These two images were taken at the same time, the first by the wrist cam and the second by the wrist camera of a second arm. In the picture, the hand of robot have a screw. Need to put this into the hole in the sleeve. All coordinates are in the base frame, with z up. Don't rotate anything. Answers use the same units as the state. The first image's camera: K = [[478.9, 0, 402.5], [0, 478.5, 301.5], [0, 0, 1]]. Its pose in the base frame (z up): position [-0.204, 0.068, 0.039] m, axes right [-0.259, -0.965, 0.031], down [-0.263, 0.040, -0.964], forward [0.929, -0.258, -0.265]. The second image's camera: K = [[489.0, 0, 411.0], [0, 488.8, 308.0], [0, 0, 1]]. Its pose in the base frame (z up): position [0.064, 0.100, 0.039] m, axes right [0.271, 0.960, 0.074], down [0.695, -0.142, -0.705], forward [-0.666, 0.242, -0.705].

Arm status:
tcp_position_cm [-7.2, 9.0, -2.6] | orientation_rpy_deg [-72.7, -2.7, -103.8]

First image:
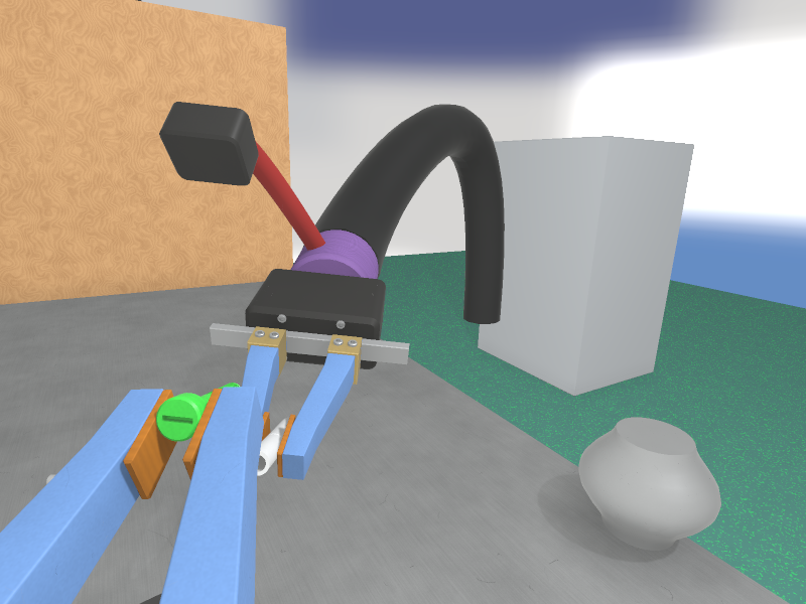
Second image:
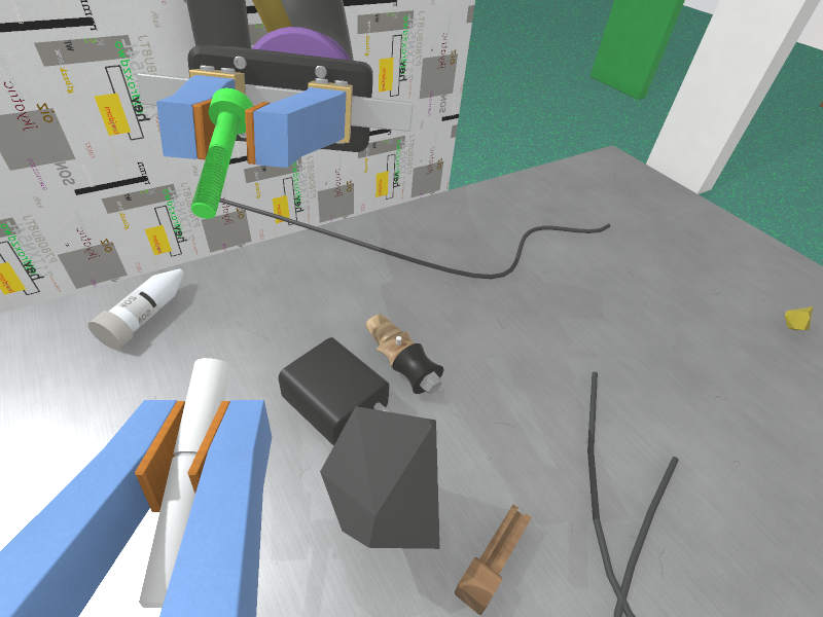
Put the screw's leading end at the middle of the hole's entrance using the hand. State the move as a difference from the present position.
[1.6, -0.6, -3.9]
